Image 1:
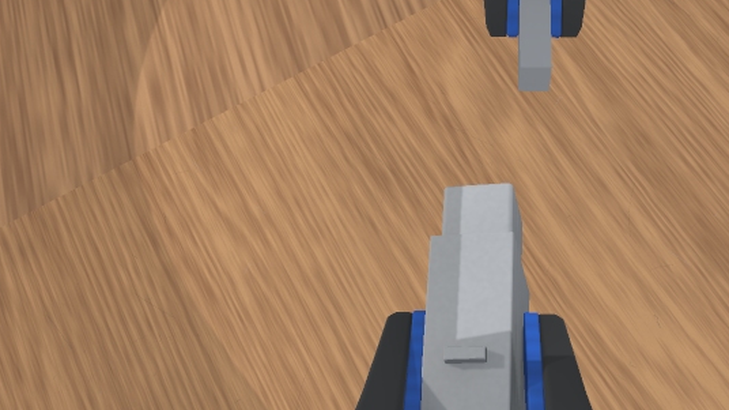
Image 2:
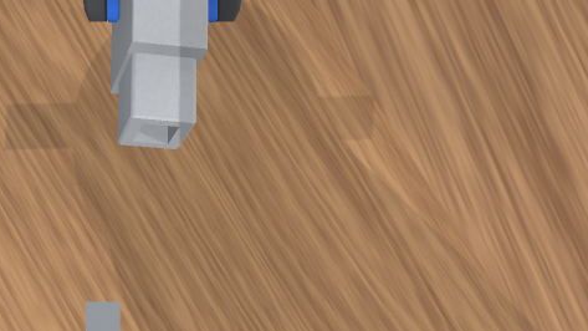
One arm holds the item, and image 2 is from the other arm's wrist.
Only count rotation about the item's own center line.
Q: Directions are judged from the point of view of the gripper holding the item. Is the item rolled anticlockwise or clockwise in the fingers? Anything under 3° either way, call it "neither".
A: anticlockwise
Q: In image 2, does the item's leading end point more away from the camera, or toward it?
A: toward
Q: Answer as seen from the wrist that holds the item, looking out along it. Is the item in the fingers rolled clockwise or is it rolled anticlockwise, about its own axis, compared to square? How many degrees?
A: anticlockwise, 10°
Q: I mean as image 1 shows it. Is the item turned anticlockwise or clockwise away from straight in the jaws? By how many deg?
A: anticlockwise, 10°
